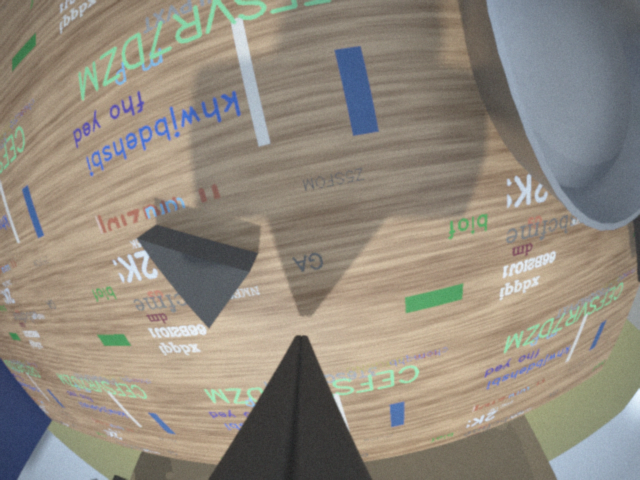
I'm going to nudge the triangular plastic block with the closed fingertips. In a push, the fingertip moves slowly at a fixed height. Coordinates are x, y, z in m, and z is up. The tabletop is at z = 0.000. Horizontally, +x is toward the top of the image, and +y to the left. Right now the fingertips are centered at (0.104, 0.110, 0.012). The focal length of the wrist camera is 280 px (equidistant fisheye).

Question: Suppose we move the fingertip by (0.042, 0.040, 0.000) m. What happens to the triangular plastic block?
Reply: It slides, and turns counterclockwise by about 30° (seen from above).

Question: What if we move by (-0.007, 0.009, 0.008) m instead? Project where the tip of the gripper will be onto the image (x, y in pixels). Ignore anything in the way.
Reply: (282, 358)
